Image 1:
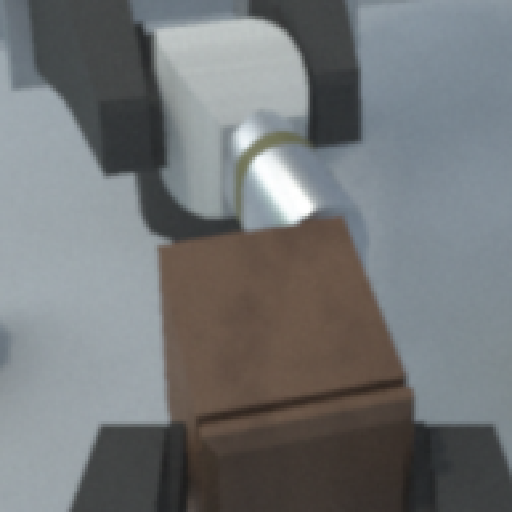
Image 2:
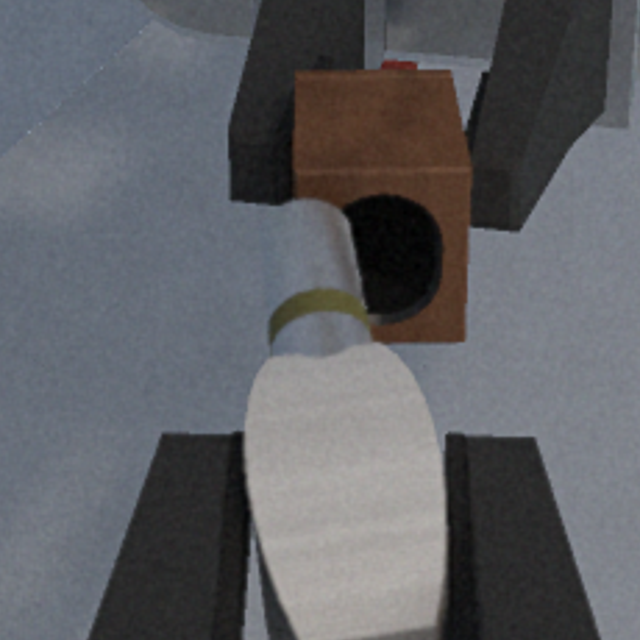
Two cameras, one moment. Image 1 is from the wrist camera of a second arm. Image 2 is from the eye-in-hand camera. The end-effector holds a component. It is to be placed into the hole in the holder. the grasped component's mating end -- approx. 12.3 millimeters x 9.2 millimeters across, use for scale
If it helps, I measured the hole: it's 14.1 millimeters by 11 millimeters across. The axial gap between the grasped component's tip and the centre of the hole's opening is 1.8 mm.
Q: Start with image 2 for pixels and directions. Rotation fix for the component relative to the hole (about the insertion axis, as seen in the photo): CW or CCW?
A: CW
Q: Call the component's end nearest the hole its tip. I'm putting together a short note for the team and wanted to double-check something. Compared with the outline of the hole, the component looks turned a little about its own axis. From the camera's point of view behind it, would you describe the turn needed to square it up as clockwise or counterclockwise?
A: Clockwise
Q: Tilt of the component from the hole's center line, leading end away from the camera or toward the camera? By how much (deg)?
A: Toward, 10°
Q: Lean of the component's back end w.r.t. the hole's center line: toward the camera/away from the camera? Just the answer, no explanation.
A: Away
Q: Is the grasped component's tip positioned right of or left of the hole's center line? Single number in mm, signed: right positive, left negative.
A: -7.7
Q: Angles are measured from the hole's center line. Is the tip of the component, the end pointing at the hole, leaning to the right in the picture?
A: No
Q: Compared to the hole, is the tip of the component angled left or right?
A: Left.
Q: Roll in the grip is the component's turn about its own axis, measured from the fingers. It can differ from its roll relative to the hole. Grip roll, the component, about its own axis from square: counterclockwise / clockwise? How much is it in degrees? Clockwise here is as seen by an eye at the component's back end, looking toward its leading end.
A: Counterclockwise, 4°
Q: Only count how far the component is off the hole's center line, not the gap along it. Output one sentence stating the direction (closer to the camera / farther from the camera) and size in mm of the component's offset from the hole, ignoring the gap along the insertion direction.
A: The component is 3.5 mm closer to the camera.
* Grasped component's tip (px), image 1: (326, 259)
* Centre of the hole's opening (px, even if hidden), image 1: (252, 310)
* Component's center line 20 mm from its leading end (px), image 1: (263, 165)
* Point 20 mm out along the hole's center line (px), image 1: (213, 179)
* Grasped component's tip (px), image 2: (304, 244)
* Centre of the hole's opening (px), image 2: (382, 260)
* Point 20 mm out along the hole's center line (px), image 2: (393, 383)
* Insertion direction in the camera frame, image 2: [-0.05, -0.35, 0.94]
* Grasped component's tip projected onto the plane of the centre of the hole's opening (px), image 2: (304, 234)
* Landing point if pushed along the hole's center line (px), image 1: (330, 272)
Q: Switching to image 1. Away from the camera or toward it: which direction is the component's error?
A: Toward the camera.
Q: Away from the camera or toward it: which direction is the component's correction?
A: Away from the camera.
